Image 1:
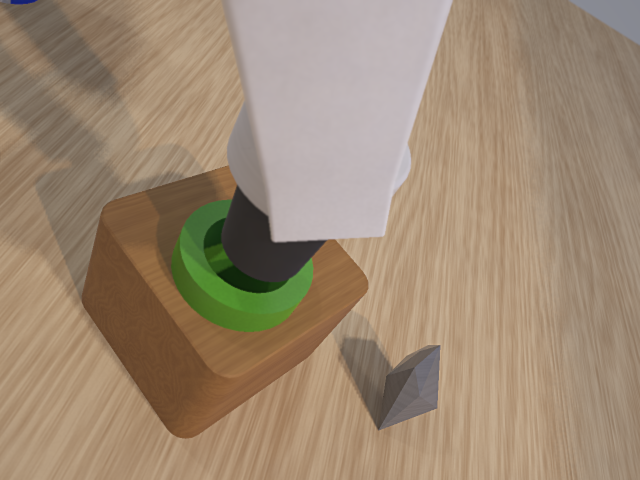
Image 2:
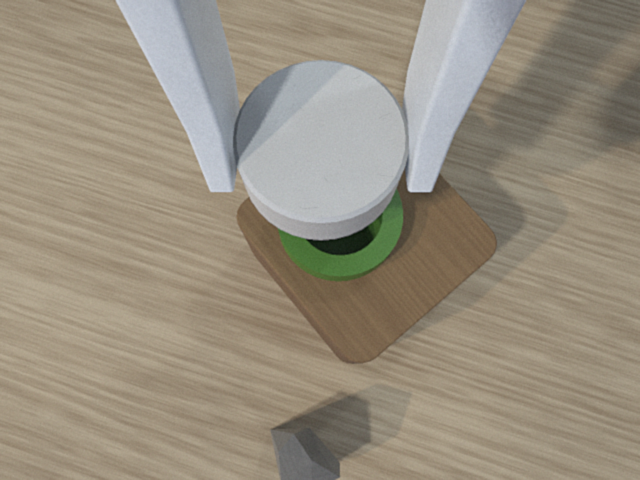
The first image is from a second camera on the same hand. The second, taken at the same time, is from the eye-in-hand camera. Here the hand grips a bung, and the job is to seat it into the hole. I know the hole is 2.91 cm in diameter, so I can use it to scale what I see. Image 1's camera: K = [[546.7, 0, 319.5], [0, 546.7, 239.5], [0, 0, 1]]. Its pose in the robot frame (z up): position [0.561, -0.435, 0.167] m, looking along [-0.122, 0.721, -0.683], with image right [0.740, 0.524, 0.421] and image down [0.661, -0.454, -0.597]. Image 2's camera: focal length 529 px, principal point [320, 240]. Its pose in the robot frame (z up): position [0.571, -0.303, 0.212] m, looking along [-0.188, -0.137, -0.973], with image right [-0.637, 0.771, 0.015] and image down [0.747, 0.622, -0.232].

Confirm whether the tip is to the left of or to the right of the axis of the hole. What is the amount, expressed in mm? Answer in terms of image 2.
6.5 mm left
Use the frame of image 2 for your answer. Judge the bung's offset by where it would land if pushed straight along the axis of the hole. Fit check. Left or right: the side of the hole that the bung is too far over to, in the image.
Left
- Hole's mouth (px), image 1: [249, 253]
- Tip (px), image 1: [264, 244]
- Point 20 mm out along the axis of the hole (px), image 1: [273, 211]
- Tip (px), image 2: [320, 201]
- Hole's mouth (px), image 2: [339, 213]
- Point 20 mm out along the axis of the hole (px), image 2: [343, 194]
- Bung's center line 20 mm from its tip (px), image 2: [320, 178]
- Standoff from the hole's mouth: 12.8 mm
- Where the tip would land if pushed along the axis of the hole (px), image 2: [320, 213]
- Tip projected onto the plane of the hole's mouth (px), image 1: [249, 270]
